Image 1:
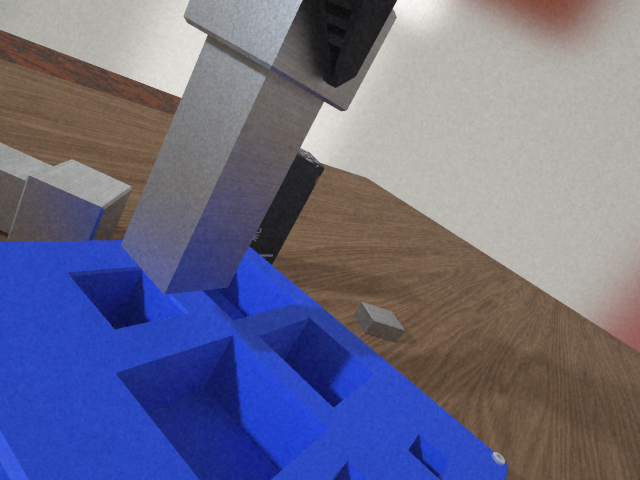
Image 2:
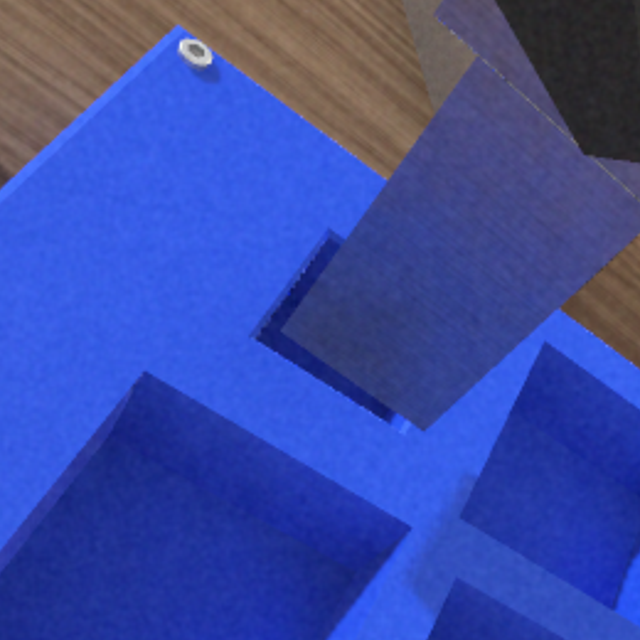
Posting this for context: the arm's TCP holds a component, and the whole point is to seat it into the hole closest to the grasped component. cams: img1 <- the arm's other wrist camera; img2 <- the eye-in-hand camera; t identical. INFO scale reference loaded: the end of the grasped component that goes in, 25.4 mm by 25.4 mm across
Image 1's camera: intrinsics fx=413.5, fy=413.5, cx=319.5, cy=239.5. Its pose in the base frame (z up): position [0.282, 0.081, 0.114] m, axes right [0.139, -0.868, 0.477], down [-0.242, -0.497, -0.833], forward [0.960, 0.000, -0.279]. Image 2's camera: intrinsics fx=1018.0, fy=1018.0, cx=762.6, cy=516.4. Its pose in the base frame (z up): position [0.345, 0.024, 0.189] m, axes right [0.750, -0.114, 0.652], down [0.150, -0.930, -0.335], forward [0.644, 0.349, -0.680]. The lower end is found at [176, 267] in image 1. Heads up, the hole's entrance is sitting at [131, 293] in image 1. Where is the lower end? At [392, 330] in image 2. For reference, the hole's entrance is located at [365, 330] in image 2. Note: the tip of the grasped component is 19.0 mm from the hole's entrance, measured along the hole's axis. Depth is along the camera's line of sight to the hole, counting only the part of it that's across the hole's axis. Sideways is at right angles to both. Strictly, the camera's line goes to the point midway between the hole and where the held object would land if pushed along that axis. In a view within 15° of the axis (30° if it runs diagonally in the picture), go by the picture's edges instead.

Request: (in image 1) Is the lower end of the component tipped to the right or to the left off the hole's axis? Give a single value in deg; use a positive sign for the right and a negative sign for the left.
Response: 0
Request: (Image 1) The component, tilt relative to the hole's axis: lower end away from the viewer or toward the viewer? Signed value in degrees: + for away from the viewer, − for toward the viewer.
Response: 0
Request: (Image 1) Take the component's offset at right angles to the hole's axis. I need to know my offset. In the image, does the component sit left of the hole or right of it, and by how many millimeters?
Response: Right of it, 10 mm
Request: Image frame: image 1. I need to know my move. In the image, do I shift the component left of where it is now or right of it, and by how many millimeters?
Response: Left of it, 10 mm
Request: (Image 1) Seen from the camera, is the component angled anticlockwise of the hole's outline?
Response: No
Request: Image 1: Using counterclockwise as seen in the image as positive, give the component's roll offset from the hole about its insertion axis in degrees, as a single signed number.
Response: -3
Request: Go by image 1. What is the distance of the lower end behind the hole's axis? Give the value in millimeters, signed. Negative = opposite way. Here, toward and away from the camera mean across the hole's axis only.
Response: -6
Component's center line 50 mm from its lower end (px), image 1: [241, 127]
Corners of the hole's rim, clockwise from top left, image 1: [70, 273], [143, 267], [186, 312], [116, 327]
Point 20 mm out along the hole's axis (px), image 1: [152, 245]
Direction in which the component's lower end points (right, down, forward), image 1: [-0.48, 0.83, 0.28]
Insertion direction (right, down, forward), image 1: [-0.48, 0.83, 0.28]
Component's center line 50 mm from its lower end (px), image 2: [548, 153]
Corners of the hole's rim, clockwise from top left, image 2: [330, 234], [460, 324], [401, 428], [255, 336]
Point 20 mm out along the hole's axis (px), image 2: [411, 275]
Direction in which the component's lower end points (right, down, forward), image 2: [-0.65, 0.34, 0.68]
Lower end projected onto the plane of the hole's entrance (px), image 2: [348, 380]
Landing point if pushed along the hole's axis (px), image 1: [154, 313]
